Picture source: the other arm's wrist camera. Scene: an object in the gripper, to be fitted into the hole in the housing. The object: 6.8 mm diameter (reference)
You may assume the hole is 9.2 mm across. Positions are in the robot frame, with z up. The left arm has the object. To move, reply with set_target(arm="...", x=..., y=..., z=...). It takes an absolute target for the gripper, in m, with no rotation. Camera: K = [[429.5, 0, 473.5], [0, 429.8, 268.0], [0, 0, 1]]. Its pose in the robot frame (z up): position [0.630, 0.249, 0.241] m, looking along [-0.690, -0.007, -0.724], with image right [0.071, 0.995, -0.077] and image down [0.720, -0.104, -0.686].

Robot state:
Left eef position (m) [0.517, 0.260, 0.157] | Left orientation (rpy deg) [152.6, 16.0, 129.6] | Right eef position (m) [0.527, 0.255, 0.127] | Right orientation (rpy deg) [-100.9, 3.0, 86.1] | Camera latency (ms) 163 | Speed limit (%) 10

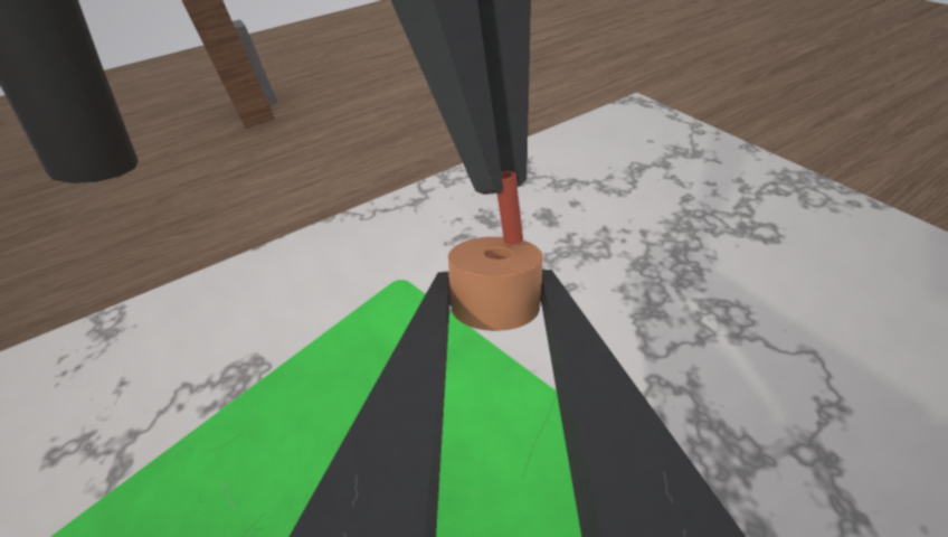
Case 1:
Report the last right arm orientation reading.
[-100.9, 3.0, 86.1]
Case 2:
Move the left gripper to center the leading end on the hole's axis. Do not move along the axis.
set_target(arm="left", x=0.522, y=0.254, z=0.159)
